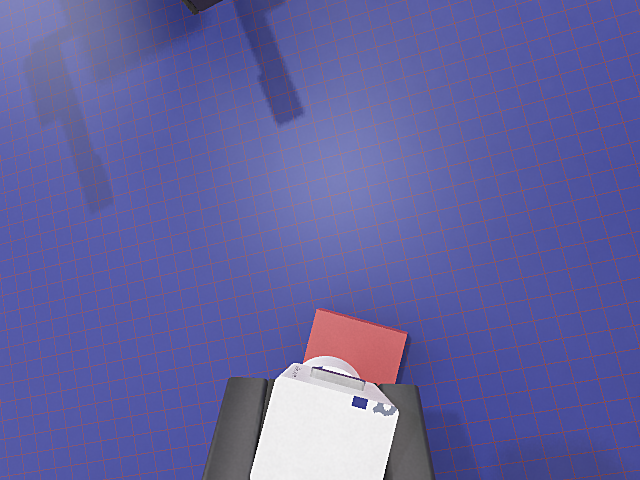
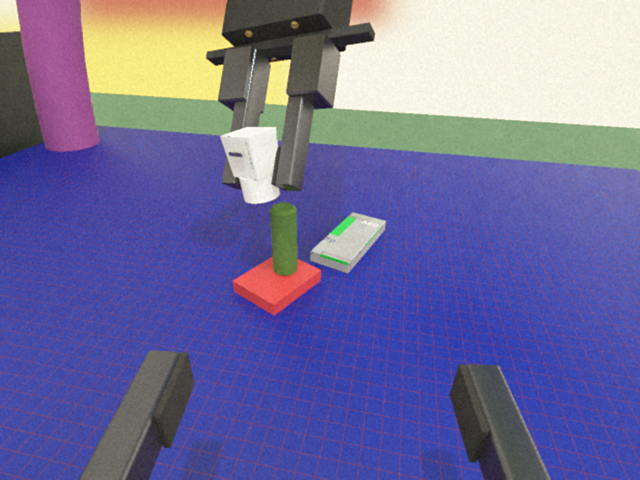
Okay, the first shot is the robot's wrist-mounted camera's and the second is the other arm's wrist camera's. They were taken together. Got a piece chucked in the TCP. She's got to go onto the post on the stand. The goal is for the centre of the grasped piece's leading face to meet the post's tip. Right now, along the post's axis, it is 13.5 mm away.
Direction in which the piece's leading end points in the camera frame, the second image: [0.14, 0.88, 0.45]

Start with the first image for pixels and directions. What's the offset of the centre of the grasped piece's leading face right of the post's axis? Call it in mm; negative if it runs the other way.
5.5
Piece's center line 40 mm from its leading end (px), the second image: (248, 133)
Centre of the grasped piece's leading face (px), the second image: (262, 196)

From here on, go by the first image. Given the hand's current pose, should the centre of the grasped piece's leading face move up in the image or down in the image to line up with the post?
Down

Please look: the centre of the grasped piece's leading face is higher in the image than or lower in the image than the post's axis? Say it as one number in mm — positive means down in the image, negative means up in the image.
-16.9
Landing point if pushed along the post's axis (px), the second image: (263, 215)
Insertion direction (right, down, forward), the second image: [-0.02, 0.85, 0.52]
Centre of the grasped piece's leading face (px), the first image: (325, 394)
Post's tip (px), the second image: (283, 206)
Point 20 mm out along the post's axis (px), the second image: (282, 179)
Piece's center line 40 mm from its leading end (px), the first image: (324, 443)
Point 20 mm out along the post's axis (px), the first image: (302, 461)
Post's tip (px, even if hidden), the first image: (316, 437)
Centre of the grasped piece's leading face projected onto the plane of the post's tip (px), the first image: (333, 384)

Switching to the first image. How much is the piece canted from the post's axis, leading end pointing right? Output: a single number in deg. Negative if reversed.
-10

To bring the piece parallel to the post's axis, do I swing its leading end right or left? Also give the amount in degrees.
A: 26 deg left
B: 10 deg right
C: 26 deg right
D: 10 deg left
B

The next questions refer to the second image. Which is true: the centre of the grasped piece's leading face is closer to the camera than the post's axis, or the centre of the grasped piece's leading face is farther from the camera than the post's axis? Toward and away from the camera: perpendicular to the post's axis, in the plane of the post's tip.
Closer
